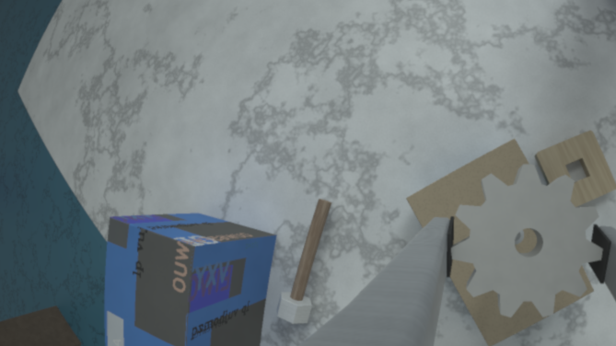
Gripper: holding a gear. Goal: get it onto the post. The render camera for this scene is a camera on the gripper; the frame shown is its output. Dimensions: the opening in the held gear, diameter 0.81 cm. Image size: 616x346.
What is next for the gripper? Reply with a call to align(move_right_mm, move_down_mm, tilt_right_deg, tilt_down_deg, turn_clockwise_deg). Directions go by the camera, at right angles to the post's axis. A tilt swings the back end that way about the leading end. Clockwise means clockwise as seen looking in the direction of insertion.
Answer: align(0.1, -0.1, 0, 0, 0)
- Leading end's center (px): (523, 240)
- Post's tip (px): (514, 235)
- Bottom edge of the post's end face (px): (514, 240)
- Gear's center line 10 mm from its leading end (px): (528, 242)
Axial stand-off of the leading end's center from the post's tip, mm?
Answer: Can't tell exactly from nearly end-on: roughly 22 to 38 mm. A side view would settle it.
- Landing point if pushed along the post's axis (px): (514, 235)
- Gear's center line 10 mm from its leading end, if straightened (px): (528, 242)
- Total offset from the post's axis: 0 mm
